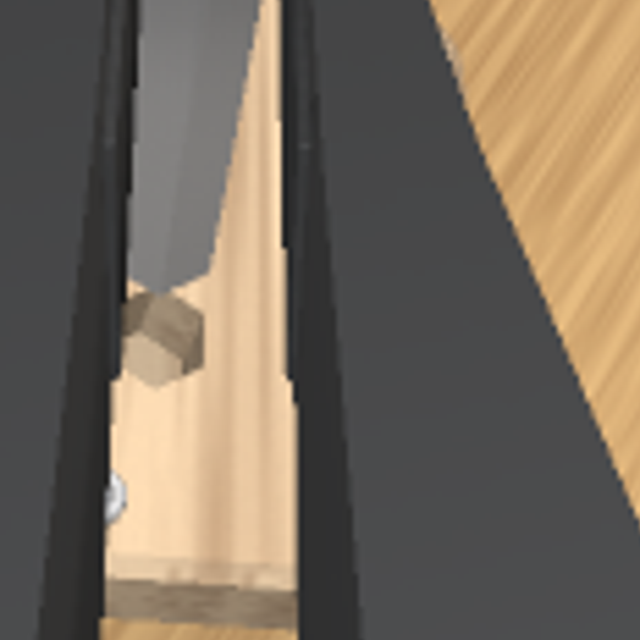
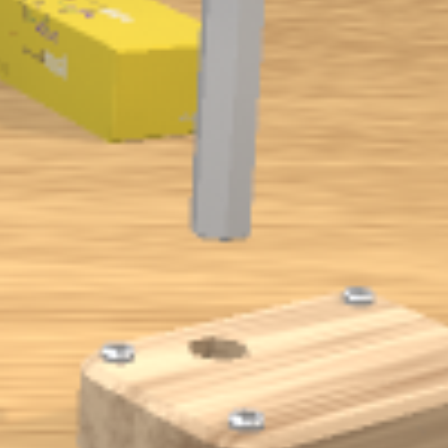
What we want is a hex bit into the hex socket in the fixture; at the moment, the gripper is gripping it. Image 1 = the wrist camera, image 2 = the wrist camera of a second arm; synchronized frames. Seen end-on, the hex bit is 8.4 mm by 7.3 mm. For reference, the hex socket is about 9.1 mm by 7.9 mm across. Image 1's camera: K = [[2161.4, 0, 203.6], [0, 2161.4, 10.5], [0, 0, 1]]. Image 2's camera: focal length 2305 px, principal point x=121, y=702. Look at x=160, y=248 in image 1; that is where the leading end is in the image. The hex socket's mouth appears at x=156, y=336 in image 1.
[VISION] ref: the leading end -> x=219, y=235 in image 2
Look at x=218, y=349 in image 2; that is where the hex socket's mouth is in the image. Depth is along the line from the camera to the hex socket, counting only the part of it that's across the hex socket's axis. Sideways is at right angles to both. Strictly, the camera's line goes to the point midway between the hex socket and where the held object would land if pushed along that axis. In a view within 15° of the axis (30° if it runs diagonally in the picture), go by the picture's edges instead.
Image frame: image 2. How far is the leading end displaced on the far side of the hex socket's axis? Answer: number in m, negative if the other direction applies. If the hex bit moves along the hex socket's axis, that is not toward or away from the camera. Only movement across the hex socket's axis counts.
0.002
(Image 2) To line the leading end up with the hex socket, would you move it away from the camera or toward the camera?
Toward
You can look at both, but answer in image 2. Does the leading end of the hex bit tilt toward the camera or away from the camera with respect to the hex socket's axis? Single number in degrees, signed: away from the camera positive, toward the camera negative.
-7
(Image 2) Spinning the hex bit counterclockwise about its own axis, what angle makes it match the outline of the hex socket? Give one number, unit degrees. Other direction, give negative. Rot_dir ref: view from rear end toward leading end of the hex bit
0
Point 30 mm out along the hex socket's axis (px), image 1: x=228, y=168
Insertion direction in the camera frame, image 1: [-0.18, 0.51, 0.84]
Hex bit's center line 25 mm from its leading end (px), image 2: x=230, y=40
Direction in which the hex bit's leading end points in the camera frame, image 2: [-0.04, 0.92, 0.40]
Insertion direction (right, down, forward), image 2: [-0.05, 0.87, 0.50]
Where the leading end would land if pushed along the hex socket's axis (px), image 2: x=211, y=343
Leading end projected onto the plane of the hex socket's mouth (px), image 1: x=129, y=327
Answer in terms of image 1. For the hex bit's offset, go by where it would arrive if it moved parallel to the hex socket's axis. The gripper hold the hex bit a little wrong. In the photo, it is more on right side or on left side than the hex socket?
Left side
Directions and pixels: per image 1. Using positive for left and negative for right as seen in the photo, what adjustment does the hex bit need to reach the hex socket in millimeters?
-2 mm
